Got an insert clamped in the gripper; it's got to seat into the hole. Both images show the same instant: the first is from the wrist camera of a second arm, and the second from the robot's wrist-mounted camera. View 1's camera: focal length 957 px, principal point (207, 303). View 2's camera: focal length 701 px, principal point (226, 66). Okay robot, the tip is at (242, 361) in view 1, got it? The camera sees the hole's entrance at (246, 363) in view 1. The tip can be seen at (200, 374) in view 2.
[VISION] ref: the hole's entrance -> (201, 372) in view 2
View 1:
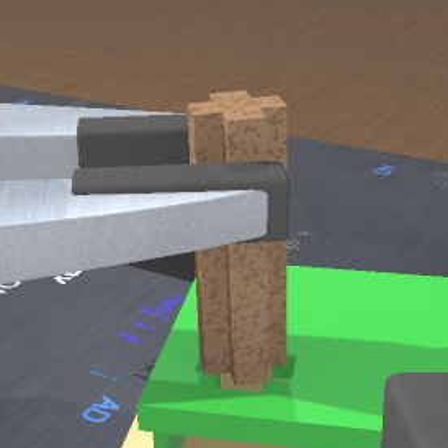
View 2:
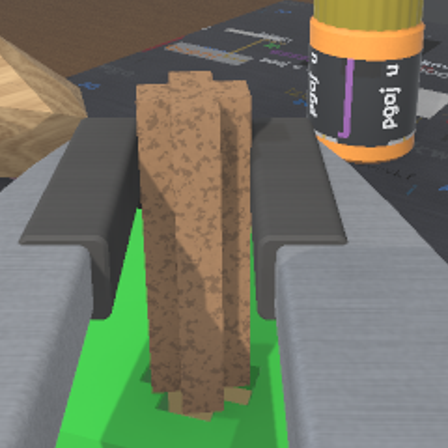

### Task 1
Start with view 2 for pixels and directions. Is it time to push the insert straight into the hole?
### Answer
No. Roll the insert 22° clockwise, as seen from its back end. Then push it straight in.
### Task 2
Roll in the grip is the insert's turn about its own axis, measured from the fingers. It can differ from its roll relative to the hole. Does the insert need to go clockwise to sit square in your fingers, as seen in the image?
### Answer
Yes
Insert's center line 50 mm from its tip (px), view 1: (237, 133)
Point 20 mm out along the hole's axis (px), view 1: (246, 278)
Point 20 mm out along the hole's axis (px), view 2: (199, 279)
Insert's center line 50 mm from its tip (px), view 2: (193, 122)
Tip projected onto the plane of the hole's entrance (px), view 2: (200, 376)
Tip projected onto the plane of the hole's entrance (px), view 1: (242, 362)
